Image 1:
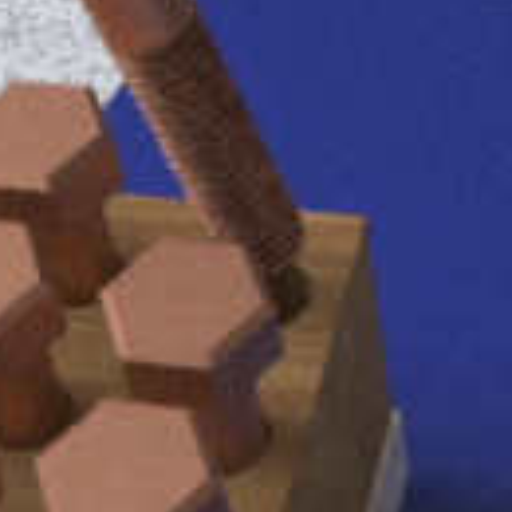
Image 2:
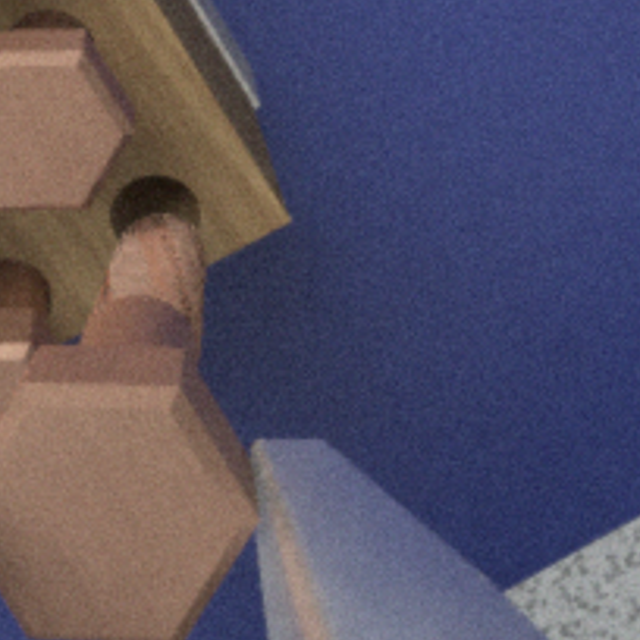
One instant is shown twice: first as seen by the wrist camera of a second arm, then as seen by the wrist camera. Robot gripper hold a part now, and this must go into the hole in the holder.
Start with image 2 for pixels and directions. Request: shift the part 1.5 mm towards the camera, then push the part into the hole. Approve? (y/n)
No. Swing the part's rear end 5° right and 14° away from the camera, pivoting on its tip. Then make that move, and slide it straight in.
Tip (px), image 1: (266, 248)
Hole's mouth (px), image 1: (268, 293)
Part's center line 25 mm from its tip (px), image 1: (211, 142)
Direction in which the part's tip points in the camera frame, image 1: [0.33, 0.61, 0.72]
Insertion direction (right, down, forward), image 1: [0.09, 0.57, 0.82]
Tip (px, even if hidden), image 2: (161, 256)
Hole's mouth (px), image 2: (155, 216)
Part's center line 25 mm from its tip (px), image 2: (152, 297)
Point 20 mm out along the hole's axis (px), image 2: (159, 269)
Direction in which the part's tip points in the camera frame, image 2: [0.10, -0.12, 0.99]
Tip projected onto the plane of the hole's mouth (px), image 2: (158, 223)
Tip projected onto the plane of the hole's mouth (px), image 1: (276, 295)

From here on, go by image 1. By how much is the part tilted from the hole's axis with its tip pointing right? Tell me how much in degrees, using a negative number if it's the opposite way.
13

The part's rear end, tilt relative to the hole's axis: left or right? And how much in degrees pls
13° left
